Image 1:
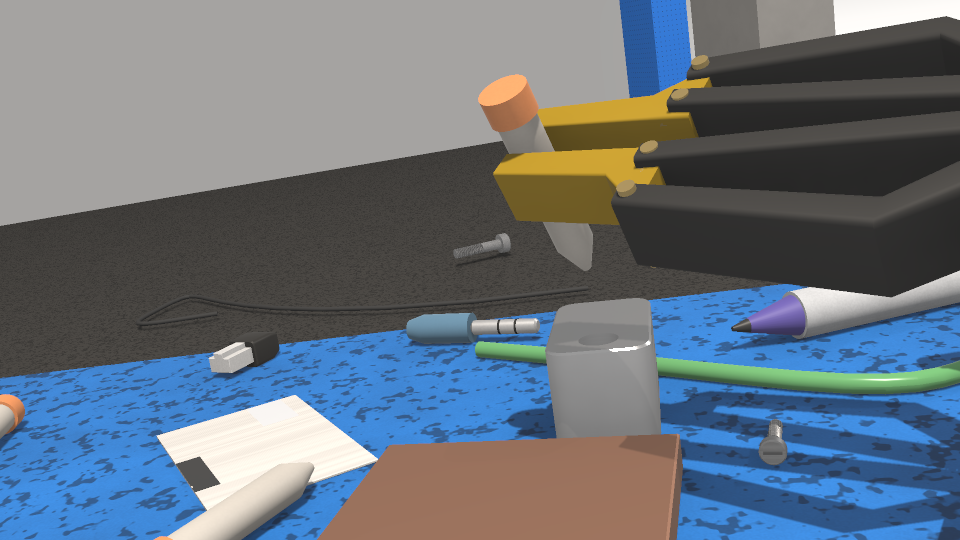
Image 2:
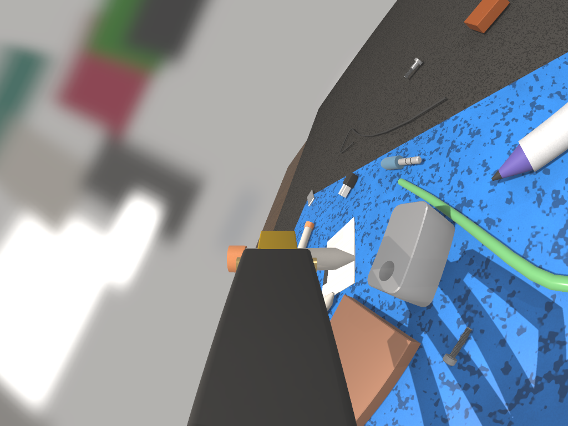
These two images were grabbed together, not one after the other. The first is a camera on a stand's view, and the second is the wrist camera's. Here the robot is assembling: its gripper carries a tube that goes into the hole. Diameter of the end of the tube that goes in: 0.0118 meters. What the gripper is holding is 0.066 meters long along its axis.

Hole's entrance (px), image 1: x=598, y=339
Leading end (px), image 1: x=586, y=267
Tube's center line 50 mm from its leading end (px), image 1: x=524, y=136
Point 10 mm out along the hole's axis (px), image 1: x=594, y=308
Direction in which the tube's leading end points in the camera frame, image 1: [0.40, 0.73, 0.56]
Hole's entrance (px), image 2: x=386, y=270
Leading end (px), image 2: x=354, y=258
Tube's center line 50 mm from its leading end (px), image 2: x=259, y=259
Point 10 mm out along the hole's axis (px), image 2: x=374, y=264
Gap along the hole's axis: 23.6 mm
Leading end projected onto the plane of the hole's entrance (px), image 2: x=384, y=273
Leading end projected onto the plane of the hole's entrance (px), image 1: x=595, y=340
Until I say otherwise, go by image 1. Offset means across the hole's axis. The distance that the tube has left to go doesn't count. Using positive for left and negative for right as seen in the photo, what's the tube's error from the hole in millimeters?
+0.9 mm
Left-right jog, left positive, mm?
-0.9 mm
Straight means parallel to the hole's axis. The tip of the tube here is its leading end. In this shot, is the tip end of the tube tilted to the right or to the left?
It's tilted to the right.
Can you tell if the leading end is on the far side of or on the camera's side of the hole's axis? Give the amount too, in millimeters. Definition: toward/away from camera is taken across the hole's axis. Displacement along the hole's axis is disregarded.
Camera's side, 1.5 mm
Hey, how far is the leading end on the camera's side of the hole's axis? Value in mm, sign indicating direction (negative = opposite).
1.5
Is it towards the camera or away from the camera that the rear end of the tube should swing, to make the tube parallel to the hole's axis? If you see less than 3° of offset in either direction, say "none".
Away
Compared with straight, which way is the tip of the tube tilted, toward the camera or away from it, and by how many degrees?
Away from the camera, 25°
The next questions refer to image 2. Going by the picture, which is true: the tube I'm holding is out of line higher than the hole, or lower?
lower
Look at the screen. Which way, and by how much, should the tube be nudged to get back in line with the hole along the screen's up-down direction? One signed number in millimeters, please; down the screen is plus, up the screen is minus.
-1.7 mm
